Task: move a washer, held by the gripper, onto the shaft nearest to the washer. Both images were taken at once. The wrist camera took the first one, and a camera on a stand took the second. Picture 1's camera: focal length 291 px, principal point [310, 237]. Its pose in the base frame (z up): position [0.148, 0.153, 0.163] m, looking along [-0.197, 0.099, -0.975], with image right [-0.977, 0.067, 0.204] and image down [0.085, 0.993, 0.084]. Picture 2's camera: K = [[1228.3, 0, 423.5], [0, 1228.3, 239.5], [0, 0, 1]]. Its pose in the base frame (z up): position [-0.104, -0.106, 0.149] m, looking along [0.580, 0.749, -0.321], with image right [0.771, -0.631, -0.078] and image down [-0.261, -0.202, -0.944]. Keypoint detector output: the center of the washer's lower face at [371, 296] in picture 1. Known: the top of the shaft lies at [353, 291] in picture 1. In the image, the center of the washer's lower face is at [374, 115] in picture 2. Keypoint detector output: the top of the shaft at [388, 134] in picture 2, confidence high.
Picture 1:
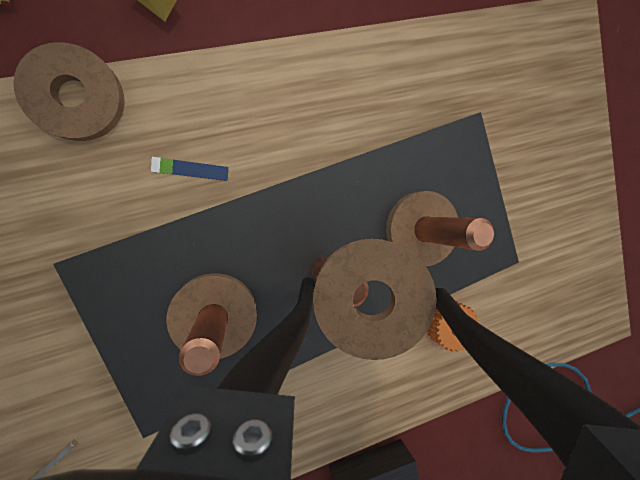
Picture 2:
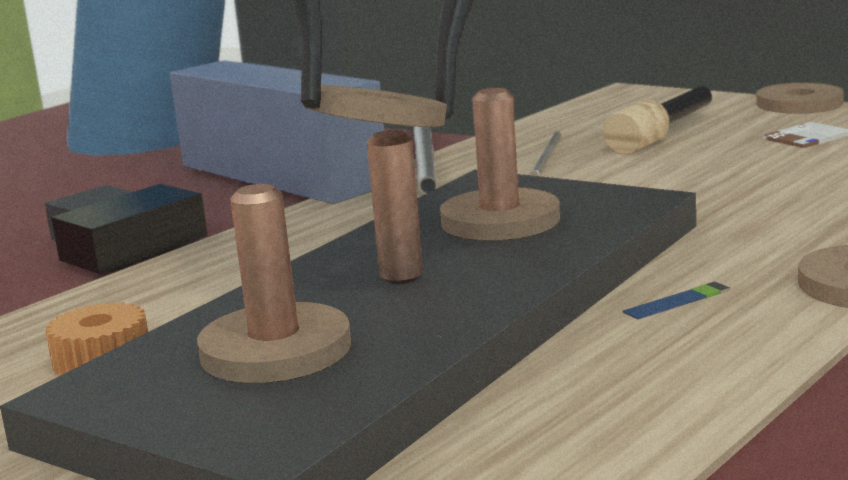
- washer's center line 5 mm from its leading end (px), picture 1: [373, 300]
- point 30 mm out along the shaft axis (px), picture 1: [390, 320]
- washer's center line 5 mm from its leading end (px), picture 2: [377, 99]
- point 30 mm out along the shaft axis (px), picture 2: [379, 35]
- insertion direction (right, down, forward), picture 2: [0.08, 0.94, 0.32]
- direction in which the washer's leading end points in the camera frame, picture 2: [-0.14, 0.97, 0.19]
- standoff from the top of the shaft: 0.0066 m
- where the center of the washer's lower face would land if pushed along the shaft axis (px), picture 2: [376, 136]
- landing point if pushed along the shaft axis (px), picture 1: [364, 291]

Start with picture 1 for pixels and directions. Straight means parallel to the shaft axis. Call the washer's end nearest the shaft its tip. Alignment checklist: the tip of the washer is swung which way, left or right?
right

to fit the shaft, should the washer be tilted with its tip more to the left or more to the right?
left

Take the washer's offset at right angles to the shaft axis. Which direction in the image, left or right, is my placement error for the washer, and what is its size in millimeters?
Right, 4.3 mm

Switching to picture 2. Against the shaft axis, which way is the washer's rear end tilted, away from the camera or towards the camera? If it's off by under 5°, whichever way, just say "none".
away

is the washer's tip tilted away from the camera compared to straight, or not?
no
